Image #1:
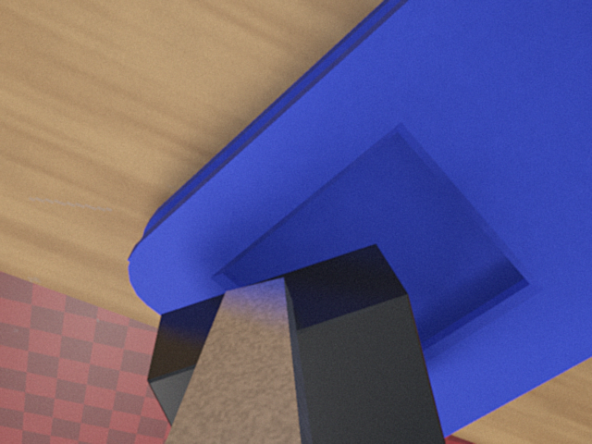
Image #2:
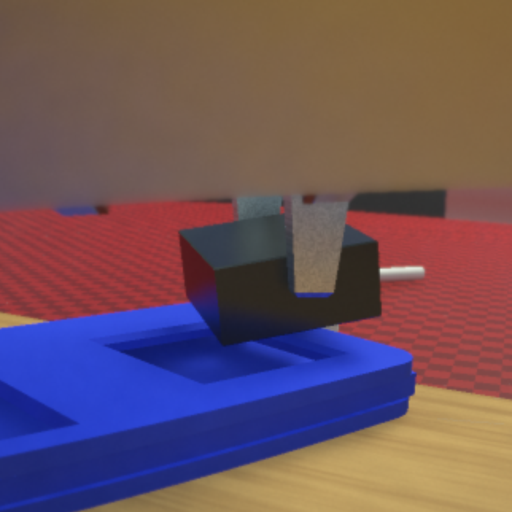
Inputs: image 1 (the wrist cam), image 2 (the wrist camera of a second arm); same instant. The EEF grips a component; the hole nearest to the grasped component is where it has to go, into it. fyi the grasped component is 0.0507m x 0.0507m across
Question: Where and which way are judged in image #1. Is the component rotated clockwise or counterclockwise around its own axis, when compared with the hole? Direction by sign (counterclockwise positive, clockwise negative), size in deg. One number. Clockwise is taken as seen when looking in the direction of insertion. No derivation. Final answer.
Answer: -26
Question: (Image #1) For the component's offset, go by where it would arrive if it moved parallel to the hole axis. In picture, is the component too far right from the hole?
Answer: No
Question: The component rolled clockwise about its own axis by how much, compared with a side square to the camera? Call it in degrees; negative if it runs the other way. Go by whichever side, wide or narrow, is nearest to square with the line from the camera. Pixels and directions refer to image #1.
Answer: -7
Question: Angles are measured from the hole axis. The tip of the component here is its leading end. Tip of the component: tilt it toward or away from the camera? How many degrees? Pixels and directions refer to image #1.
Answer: Toward, 7°
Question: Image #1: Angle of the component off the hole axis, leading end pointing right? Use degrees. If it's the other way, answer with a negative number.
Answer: -8
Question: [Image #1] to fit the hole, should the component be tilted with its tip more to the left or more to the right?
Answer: right
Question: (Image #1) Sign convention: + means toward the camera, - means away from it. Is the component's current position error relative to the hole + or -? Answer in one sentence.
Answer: The error is -.
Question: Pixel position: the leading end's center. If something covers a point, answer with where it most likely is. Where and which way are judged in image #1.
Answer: (300, 364)
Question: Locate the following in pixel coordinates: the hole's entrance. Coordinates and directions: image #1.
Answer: (378, 283)
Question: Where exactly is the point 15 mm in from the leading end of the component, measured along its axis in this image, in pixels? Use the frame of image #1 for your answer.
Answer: (309, 407)
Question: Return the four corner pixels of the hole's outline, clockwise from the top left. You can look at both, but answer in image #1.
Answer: (221, 278), (399, 135), (533, 289), (362, 395)
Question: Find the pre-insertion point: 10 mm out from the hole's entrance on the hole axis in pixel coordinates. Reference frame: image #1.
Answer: (384, 309)
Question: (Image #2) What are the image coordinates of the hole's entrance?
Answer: (217, 346)
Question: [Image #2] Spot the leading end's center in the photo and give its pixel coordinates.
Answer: (278, 306)
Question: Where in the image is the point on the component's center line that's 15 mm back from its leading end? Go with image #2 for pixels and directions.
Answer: (274, 262)
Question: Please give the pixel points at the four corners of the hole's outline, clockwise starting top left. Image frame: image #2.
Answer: (96, 339), (226, 319), (340, 352), (204, 381)
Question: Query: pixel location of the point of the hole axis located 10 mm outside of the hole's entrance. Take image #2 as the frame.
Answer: (218, 314)
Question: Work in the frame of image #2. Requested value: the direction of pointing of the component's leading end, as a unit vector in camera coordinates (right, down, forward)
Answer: [0.13, 0.94, 0.31]
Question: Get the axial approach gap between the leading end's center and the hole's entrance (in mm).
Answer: 9.7
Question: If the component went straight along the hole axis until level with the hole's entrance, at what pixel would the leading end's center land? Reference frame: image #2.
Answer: (277, 335)
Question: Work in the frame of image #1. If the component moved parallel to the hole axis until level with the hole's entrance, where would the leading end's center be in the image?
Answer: (300, 337)
